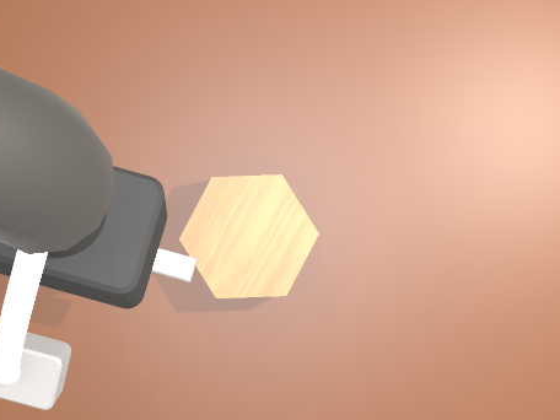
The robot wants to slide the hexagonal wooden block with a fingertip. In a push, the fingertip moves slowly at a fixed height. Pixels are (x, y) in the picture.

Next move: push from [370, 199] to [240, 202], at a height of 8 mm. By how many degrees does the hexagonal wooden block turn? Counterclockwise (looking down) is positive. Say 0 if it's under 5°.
37
